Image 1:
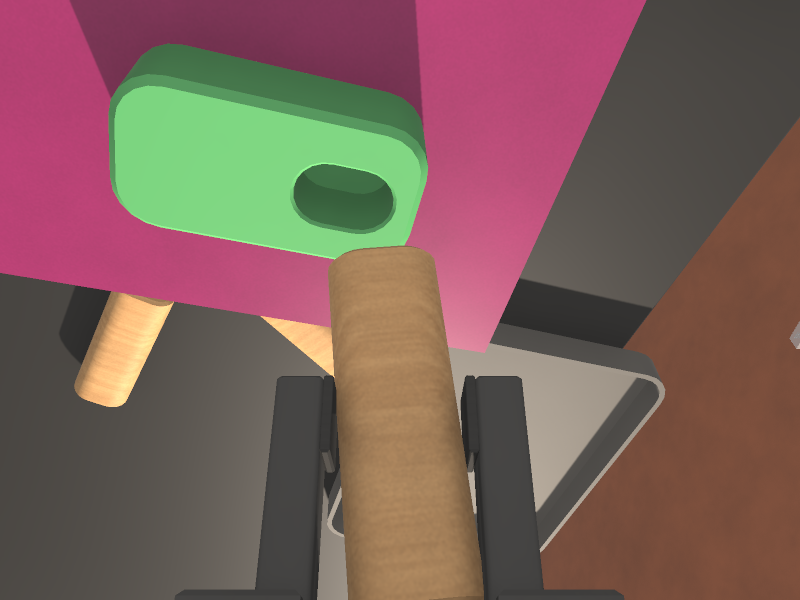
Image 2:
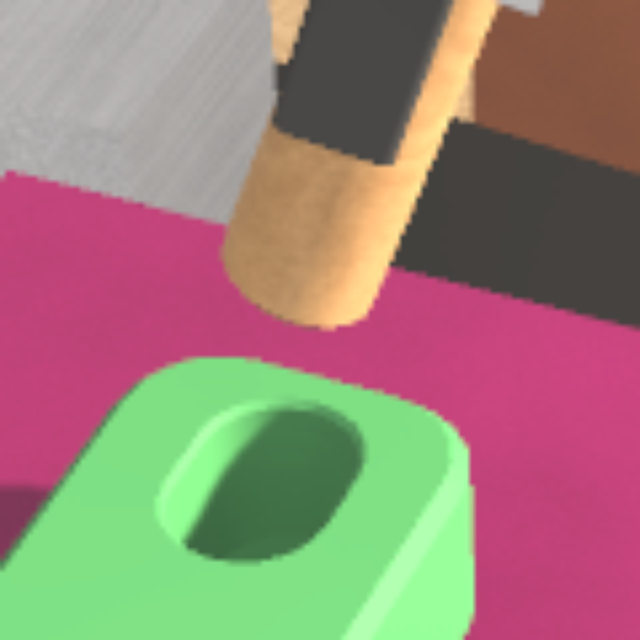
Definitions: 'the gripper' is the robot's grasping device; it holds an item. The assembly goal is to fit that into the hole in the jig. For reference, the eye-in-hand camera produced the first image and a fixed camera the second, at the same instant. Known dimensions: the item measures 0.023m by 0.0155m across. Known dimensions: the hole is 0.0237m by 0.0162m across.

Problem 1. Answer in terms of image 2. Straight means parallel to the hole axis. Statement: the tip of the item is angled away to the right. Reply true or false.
false

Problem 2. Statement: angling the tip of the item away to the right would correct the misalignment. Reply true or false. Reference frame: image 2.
true

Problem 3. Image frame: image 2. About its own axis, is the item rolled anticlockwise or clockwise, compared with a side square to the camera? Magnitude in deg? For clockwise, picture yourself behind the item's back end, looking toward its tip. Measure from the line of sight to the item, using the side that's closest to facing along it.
Anticlockwise, 3°

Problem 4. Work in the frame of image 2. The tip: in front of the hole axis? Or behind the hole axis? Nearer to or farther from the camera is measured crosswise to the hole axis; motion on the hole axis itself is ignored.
Behind

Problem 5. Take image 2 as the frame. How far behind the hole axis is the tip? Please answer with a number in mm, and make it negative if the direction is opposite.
+8

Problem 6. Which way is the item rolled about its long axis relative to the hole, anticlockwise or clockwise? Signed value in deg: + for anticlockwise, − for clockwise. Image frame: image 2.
+14

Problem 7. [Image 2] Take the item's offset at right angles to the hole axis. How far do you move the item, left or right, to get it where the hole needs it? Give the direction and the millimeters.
5 mm left
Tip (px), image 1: [381, 264]
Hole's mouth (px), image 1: [343, 199]
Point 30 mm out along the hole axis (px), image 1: [338, 277]
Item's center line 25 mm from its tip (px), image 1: [392, 370]
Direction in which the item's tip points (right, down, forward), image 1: [-0.10, -0.87, 0.49]
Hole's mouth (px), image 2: [262, 478]
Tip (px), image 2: [301, 260]
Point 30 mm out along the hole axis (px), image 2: [243, 239]
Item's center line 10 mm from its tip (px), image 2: [333, 180]
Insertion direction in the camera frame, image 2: [0.02, 0.67, 0.74]
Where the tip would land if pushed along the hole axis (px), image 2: [312, 425]
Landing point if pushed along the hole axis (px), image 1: [380, 211]

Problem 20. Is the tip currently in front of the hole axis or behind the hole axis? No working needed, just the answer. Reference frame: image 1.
Behind
